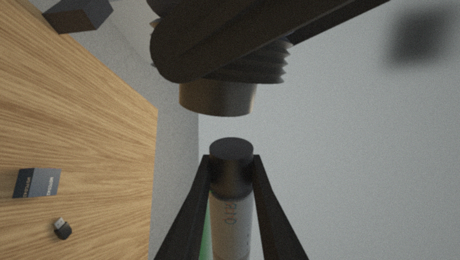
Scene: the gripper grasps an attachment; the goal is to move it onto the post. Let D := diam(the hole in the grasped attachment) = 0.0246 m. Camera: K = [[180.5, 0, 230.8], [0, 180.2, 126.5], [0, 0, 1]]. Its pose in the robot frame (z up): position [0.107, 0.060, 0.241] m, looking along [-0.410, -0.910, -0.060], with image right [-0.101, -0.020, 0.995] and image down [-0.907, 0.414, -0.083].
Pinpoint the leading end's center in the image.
(216, 104)
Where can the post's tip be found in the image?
(231, 147)
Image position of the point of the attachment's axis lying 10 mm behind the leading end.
(218, 83)
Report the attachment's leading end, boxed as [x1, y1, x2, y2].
[179, 95, 252, 117]
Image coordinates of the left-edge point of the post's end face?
(209, 147)
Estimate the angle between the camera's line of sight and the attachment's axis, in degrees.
74
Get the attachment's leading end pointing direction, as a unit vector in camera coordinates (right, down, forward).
[-0.13, 0.92, 0.38]
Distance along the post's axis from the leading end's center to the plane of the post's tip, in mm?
24.8 mm
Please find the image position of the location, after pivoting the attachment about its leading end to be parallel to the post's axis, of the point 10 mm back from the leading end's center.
(215, 83)
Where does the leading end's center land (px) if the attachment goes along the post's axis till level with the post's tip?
(218, 149)
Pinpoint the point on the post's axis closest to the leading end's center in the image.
(231, 103)
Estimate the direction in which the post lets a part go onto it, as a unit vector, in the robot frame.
[-0.99, 0.00, -0.10]
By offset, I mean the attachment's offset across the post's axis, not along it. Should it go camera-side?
No.
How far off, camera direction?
2.0 mm too close to the camera.
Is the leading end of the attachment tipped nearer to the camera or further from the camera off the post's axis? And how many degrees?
1° nearer
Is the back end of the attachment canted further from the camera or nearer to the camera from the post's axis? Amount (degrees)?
1° further
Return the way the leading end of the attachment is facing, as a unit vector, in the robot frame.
[-0.97, 0.03, -0.23]
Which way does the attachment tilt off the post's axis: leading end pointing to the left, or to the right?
Left
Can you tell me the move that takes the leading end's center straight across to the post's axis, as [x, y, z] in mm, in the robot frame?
[-0.7, -2.4, 6.9]
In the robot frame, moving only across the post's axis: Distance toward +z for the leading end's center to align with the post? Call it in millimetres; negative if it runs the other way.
6.9
